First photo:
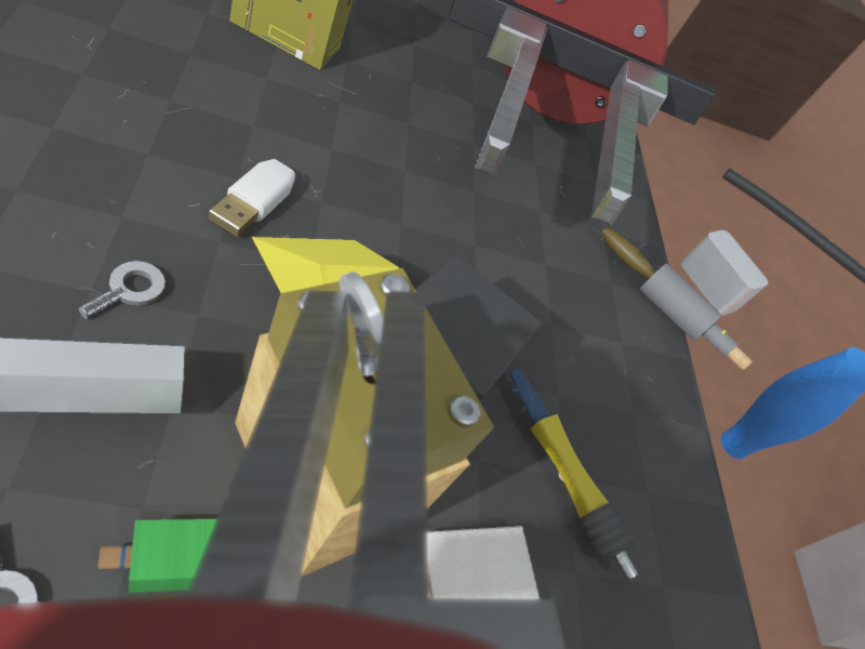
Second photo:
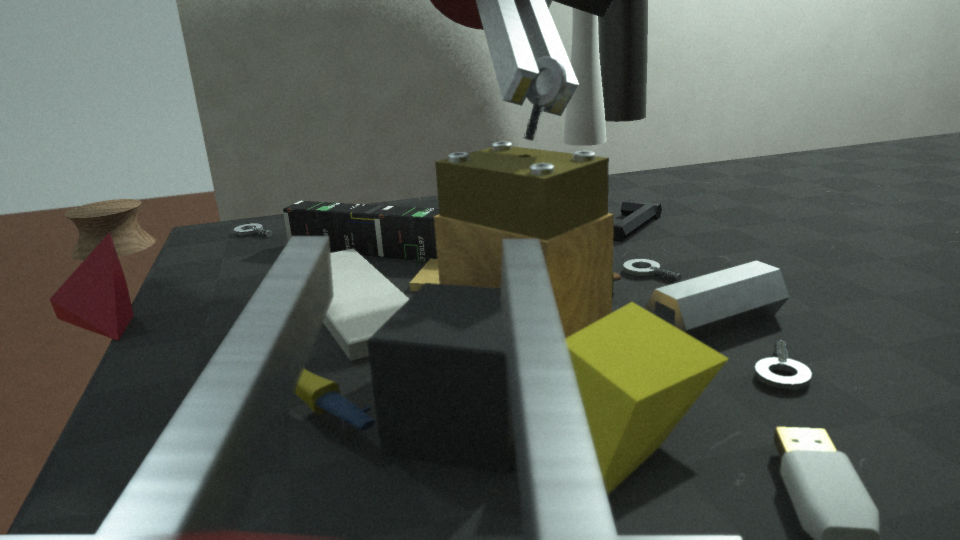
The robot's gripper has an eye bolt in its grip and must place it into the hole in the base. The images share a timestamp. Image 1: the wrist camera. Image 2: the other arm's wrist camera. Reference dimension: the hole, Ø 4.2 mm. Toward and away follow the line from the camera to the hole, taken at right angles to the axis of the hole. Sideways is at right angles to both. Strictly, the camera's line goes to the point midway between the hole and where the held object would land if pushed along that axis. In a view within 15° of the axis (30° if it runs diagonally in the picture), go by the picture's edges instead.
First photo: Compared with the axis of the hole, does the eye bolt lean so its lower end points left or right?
right
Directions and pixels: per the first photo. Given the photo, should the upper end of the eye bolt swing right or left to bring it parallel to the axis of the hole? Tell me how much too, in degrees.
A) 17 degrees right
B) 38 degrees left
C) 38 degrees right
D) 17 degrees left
A
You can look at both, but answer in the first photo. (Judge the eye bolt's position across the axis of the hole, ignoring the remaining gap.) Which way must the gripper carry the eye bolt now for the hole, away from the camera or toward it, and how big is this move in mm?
Away from the camera, 2.0 mm.
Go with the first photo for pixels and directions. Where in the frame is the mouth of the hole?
[372, 376]
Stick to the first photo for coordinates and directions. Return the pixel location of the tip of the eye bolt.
[368, 367]
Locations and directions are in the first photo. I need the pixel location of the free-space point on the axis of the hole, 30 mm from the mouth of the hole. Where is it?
[417, 293]
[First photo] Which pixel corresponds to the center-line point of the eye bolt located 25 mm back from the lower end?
[361, 291]
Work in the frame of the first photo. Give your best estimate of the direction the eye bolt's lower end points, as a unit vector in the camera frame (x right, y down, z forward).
[-0.02, 0.60, 0.80]
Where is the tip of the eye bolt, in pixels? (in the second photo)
[528, 139]
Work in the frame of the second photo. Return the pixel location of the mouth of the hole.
[524, 155]
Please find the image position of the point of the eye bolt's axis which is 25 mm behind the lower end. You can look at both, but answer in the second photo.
[550, 62]
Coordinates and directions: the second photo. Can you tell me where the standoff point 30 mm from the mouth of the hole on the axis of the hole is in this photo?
[521, 60]
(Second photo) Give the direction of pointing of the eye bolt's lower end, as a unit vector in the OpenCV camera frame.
[-0.26, 0.93, 0.26]
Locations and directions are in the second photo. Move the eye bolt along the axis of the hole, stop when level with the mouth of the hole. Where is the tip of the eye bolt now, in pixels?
[528, 154]
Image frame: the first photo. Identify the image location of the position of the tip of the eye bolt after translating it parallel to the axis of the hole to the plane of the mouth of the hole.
[362, 379]
